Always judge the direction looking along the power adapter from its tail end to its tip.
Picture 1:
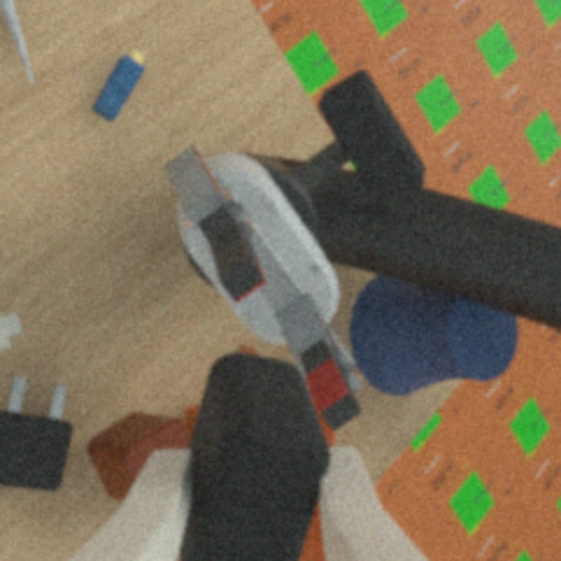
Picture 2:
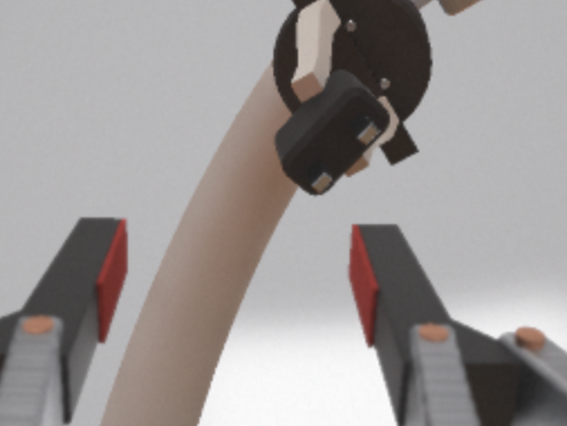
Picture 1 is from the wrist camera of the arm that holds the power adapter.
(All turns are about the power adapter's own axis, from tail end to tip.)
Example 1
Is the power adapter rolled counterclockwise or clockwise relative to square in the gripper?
Clockwise
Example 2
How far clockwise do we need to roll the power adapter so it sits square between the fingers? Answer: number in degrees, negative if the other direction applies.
-16.2
